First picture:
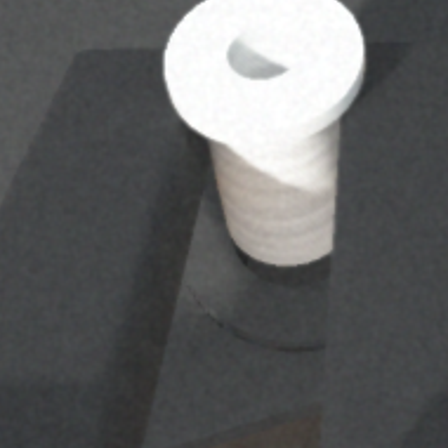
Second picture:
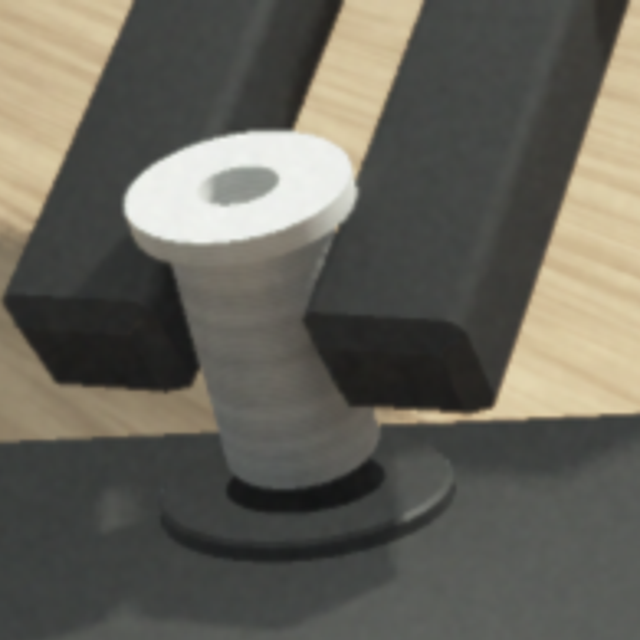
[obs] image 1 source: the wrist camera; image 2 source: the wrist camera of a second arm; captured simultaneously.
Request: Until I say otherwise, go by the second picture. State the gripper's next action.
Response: Swing the held part's upper end 5 degrees to the right and 10 degrees away from the viewer, pivoting on its tip. Then push it straight in.

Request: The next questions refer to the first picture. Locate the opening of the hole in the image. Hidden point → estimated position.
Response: (295, 221)

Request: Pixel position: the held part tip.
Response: (289, 208)

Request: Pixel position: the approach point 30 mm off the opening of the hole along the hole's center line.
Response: (261, 76)

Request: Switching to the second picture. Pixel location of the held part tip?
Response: (302, 444)

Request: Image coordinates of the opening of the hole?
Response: (305, 481)

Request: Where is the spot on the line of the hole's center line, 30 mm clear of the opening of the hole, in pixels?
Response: (251, 120)

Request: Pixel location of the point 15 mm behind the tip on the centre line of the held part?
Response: (262, 283)

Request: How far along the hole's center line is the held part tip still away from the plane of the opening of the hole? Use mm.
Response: 3.4 mm

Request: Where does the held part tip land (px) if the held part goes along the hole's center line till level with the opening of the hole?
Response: (308, 482)

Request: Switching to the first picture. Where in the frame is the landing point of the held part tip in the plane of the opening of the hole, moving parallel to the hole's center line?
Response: (292, 221)
